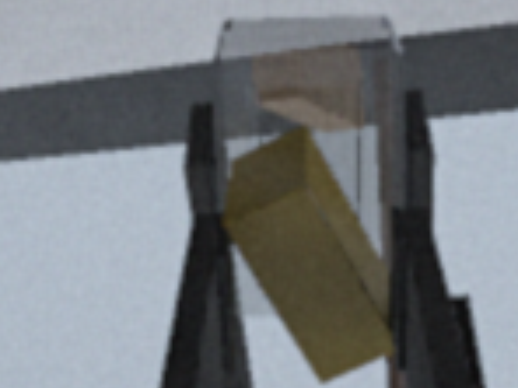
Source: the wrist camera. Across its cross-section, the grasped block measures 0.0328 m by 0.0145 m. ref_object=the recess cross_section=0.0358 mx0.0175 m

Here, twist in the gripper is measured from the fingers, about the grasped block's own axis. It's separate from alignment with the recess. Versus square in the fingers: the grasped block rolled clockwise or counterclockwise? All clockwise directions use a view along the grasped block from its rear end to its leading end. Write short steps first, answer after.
Across its leading end, its midline runs from (275, 234) to (348, 199)
Square in the fingers, that would run from (271, 218) to (352, 215)
So it's rolled about 26° counterclockwise
Answer: counterclockwise
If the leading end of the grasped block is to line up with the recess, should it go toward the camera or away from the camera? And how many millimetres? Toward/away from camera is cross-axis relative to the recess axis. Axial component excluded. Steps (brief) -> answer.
Leading end at (311, 217), recess at (310, 189)
Gap along the axis ≈ 0.2 mm
Pushed straight in, it lands at (311, 216)
Its miss has a component of 27.5 px away from the camera
Scale that way ≈ 5.15 px/mm
Offset = 27.5 / 5.15 = 5.3 mm
Answer: 5.3 mm toward
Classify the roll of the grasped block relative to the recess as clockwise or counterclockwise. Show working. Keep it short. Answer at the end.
Across its leading end, its midline runs from (275, 234) to (348, 199)
Matched to the recess, that would run from (271, 218) to (352, 215)
So it's rolled about 26° counterclockwise
Answer: counterclockwise
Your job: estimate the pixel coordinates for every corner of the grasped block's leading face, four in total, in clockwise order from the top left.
(231, 158), (305, 122), (388, 272), (317, 304)
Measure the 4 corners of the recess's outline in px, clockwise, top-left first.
(256, 94), (359, 91), (361, 277), (265, 280)
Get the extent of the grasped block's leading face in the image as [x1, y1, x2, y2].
[231, 122, 388, 304]
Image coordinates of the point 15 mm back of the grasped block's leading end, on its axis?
(313, 255)
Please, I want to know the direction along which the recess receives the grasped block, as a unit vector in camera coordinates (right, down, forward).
[-0.04, -0.35, 0.94]
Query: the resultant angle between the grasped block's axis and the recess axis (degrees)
0
